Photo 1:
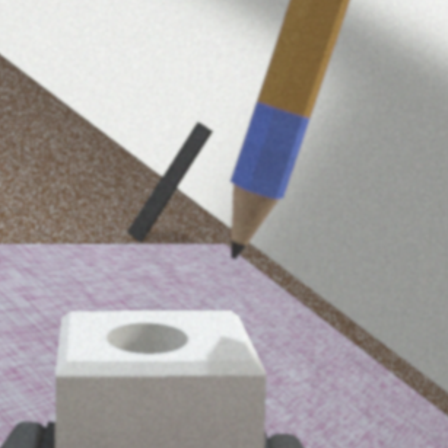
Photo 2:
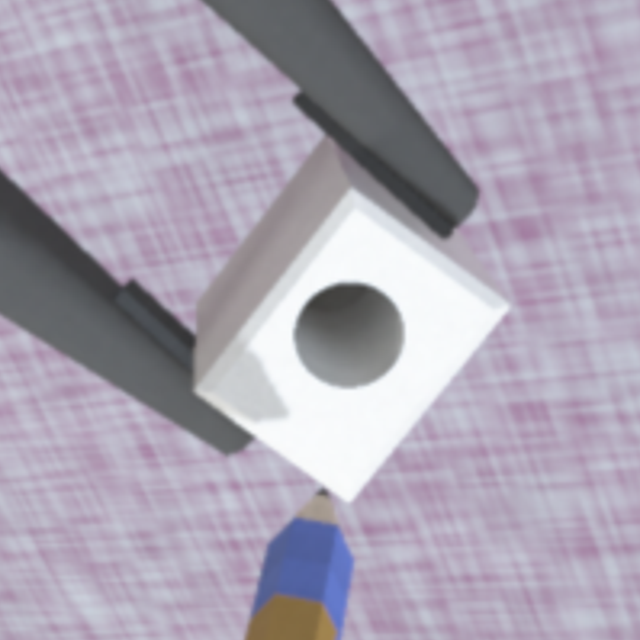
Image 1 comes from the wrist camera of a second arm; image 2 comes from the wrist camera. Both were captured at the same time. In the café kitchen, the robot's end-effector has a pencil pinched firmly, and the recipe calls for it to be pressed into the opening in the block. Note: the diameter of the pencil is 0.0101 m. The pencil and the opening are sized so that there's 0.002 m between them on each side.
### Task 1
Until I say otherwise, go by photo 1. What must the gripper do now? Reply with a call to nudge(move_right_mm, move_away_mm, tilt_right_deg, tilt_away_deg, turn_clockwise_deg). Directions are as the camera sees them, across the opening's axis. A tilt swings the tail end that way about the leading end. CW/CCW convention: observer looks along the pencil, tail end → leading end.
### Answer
nudge(-14.6, -9.0, -17, -3, 0)
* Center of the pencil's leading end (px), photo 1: (233, 258)
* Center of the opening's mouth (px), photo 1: (147, 337)
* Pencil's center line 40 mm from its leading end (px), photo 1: (305, 42)
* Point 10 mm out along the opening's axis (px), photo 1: (148, 280)
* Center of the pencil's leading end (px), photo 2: (323, 491)
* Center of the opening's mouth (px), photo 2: (349, 335)
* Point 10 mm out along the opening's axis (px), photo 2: (355, 355)
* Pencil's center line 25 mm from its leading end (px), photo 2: (297, 614)
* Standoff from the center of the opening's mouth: 11.7 mm
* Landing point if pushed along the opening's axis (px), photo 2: (317, 461)
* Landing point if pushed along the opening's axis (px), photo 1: (231, 322)

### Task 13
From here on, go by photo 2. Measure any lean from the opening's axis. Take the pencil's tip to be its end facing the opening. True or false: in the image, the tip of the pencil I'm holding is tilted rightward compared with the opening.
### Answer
True
